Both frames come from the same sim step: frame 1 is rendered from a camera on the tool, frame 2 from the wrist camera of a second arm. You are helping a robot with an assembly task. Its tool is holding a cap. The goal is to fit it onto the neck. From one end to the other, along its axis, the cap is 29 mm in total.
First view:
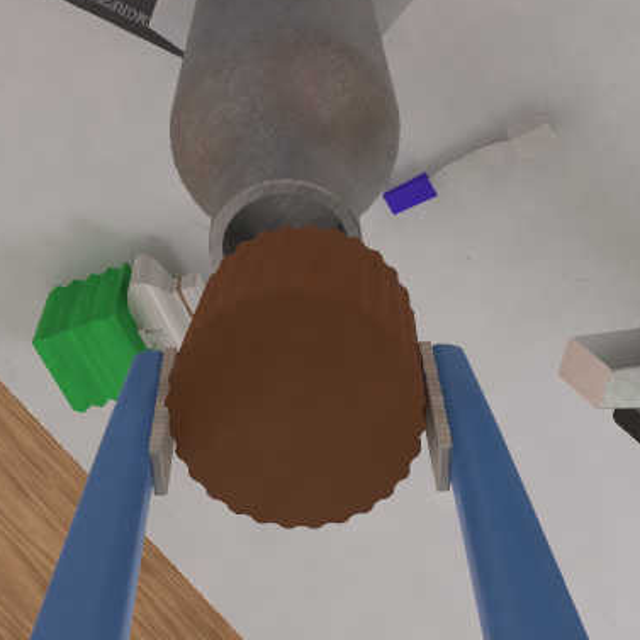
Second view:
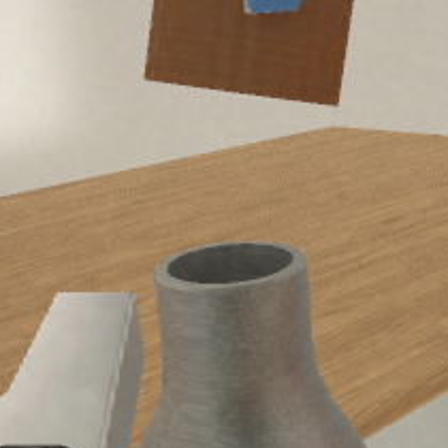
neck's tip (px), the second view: (230, 262)
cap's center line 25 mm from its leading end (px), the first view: (295, 399)
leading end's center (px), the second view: (241, 93)
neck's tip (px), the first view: (285, 249)
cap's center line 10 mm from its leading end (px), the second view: (249, 35)
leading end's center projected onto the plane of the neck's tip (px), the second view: (255, 264)
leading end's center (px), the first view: (305, 328)
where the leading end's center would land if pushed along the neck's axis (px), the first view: (301, 228)
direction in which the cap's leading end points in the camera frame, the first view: [0.12, -0.28, 0.95]
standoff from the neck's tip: 31.2 mm
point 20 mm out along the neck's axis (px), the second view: (220, 156)
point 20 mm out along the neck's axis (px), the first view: (285, 310)

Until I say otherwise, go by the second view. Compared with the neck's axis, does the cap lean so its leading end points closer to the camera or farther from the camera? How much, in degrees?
closer, 6°

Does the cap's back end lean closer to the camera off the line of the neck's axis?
no

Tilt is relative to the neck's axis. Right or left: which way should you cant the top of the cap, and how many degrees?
Left, 13 degrees

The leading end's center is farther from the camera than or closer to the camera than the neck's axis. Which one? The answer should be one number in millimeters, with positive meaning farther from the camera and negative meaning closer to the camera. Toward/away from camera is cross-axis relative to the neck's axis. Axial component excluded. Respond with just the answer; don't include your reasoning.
-2.5

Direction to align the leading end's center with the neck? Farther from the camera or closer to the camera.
farther
